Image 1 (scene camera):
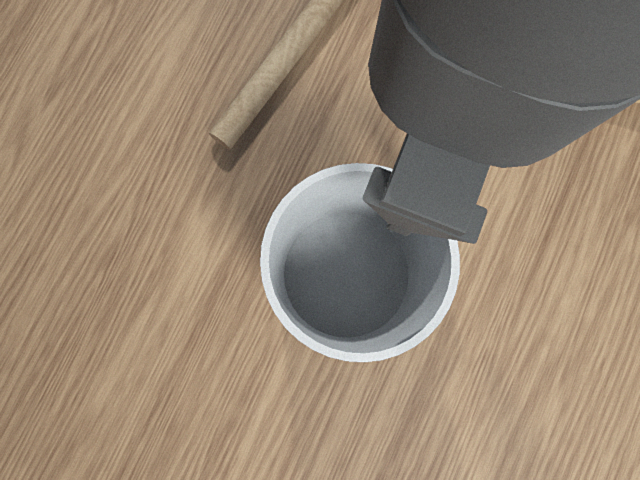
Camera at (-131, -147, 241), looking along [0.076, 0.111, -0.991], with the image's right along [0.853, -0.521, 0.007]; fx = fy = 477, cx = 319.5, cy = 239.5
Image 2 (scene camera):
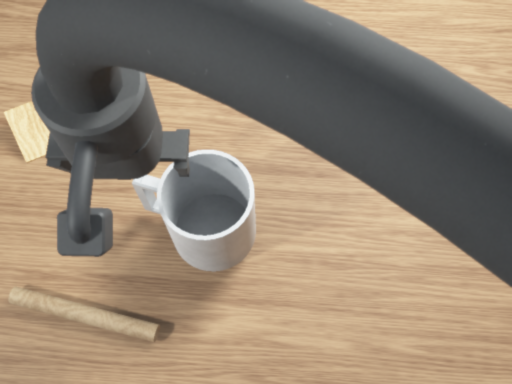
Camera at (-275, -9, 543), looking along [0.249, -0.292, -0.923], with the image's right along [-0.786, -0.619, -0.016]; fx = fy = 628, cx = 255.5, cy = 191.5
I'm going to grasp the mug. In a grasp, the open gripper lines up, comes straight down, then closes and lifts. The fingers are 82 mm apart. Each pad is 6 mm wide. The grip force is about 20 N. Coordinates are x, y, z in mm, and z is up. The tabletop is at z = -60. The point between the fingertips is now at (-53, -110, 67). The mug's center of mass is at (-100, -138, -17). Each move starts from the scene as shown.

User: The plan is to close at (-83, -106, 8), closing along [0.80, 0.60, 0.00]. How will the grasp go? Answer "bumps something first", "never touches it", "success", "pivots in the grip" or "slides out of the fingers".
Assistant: success

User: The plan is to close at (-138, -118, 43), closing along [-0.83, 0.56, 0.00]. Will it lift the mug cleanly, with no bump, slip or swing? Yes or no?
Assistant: No

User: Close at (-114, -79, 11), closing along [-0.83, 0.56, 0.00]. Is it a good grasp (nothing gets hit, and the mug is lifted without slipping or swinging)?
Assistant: No.

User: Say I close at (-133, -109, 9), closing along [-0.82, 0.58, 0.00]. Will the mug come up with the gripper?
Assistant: Yes

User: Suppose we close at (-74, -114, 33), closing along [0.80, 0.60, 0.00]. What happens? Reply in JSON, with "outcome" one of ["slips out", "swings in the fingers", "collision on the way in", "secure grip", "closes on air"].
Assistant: {"outcome": "secure grip"}

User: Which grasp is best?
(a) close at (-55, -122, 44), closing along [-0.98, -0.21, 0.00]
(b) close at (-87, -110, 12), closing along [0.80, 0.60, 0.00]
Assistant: (b)

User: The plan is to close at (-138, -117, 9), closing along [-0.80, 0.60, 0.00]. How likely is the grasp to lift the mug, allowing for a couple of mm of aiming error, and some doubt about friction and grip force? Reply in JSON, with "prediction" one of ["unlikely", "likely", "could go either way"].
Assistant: {"prediction": "likely"}

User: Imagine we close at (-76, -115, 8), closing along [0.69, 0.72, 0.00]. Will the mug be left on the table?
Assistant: No.
